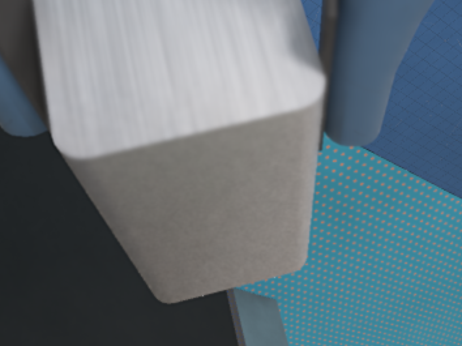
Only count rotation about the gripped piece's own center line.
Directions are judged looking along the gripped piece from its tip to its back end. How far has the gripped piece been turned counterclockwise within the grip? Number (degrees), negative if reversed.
-16.5
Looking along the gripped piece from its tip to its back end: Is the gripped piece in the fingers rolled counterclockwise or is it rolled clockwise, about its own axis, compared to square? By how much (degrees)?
16.5° clockwise
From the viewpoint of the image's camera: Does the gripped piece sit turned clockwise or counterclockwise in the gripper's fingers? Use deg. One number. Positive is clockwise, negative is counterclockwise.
-16.5
